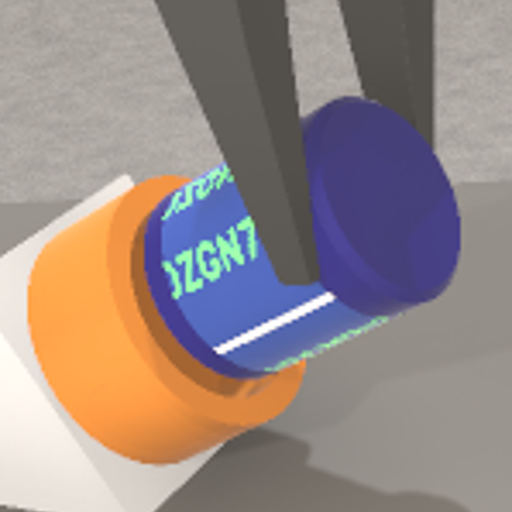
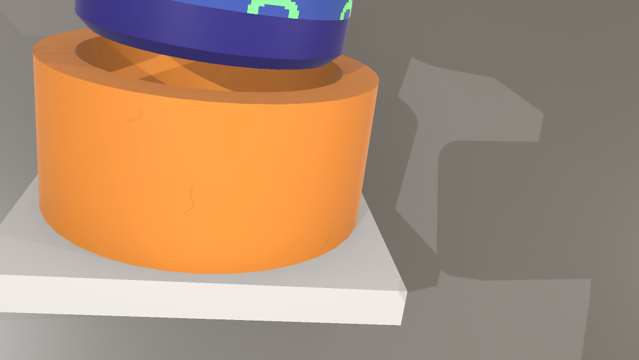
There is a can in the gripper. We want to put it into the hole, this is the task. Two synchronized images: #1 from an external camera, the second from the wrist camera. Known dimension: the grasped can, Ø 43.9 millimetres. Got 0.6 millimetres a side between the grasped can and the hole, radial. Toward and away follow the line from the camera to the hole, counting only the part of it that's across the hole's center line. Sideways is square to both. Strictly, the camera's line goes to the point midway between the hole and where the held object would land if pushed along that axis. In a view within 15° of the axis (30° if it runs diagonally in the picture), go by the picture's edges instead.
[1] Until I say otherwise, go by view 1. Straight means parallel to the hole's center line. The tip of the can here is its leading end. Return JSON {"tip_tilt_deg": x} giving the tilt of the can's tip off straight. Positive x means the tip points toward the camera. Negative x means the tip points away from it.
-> {"tip_tilt_deg": -3}
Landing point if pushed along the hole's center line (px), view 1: (207, 291)
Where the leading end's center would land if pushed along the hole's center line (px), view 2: (211, 59)
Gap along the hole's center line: 3 mm
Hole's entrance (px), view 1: (211, 298)
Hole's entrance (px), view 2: (213, 57)
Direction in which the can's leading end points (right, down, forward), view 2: [-0.17, 0.92, 0.35]
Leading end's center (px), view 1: (218, 285)

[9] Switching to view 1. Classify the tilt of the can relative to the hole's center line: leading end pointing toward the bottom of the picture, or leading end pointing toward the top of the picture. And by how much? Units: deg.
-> Up, 1 degree

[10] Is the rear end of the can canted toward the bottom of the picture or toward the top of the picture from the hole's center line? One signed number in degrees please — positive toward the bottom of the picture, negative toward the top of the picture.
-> 1
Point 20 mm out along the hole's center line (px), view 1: (276, 263)
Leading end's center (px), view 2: (212, 39)
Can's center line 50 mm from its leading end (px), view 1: (386, 198)
